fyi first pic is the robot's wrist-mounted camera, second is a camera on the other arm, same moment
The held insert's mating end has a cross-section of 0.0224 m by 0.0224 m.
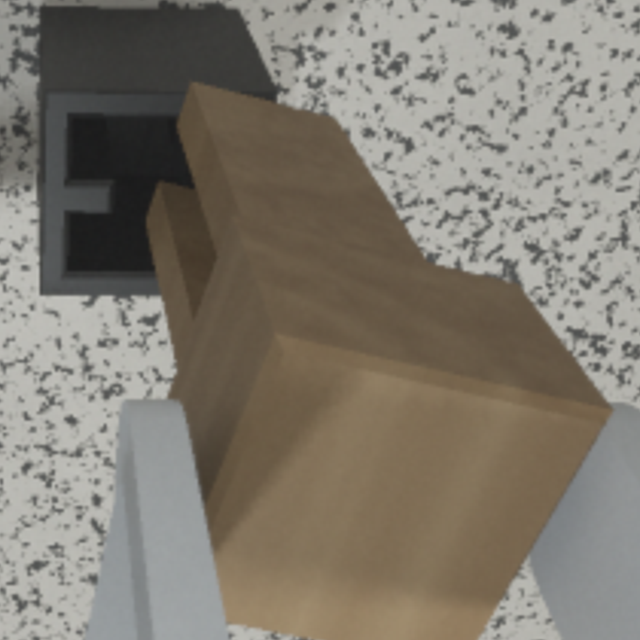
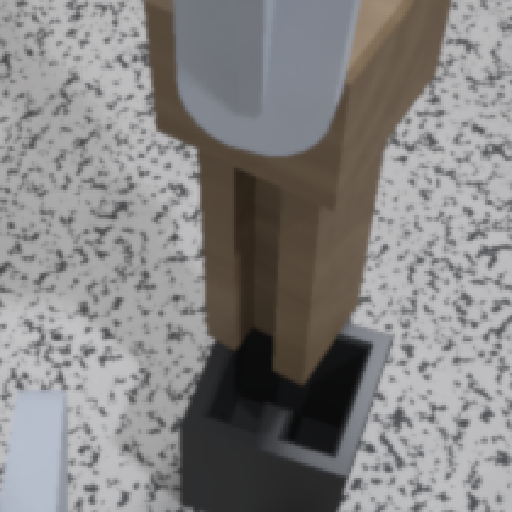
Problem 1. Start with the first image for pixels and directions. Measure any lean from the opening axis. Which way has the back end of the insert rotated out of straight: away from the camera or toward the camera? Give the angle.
Toward the camera, 2°

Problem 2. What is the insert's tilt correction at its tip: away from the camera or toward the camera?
The tip needs 2° toward the camera.

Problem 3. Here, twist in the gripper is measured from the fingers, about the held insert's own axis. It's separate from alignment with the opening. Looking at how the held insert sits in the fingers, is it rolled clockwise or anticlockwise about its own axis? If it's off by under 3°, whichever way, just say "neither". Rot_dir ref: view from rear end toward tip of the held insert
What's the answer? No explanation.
clockwise

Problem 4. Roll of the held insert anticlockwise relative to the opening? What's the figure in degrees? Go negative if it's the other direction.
-13

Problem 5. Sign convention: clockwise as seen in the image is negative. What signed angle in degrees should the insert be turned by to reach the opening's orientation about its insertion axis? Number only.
13
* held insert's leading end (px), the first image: (238,170)
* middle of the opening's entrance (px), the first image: (153,199)
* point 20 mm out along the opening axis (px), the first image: (166,261)
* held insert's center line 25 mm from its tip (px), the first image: (266,239)
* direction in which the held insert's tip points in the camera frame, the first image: [-0.01, -0.54, 0.84]
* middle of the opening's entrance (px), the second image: (288,379)
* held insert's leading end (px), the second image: (282,320)
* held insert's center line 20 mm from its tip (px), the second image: (286,261)
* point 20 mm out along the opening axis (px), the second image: (297,325)
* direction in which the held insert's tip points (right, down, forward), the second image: [0.10, 0.47, 0.88]
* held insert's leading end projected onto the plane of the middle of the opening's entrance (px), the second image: (282,322)
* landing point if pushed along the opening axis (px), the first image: (237,168)

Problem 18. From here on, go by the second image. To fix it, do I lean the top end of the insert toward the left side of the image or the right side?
Right side
